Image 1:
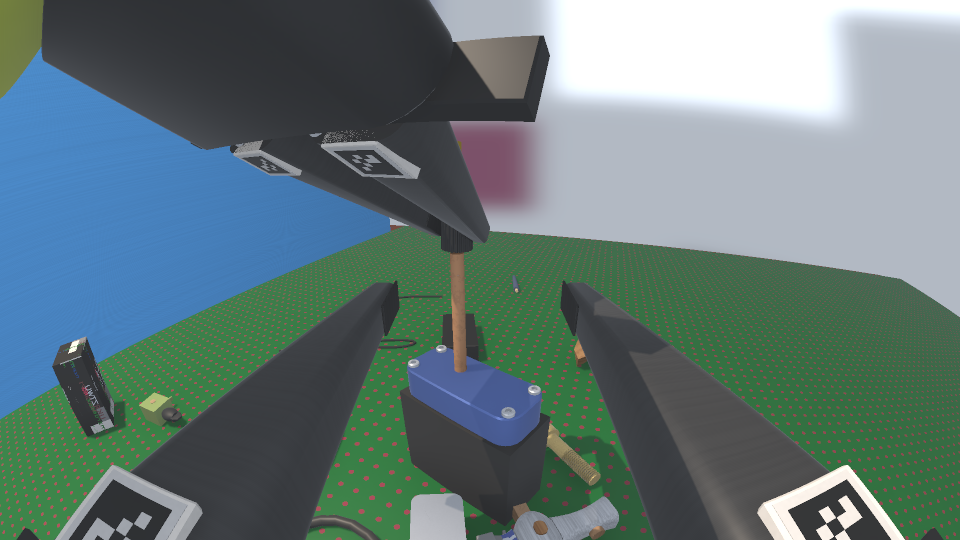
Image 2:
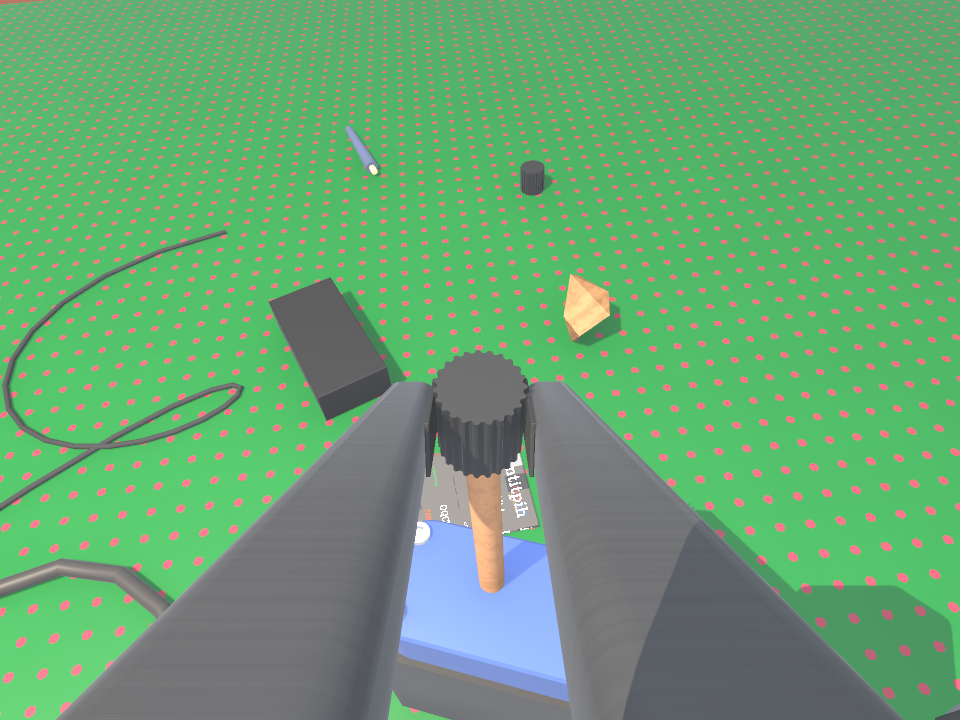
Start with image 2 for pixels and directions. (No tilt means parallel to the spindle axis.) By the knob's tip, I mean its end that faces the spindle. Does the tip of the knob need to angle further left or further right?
Further right
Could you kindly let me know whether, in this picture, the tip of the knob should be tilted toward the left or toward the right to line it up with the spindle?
The tip should be tilted toward the right.
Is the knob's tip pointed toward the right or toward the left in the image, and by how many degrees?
Toward the left, 3°
